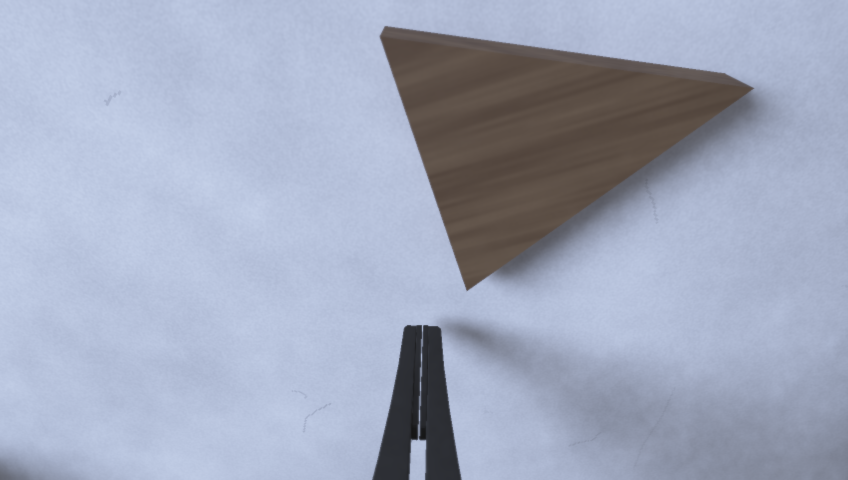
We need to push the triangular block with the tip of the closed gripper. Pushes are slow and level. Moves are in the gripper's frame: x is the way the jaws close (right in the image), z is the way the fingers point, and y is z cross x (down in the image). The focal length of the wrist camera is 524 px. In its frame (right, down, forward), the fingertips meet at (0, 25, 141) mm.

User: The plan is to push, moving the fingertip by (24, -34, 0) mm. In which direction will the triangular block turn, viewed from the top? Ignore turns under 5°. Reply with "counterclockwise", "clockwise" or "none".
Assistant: counterclockwise
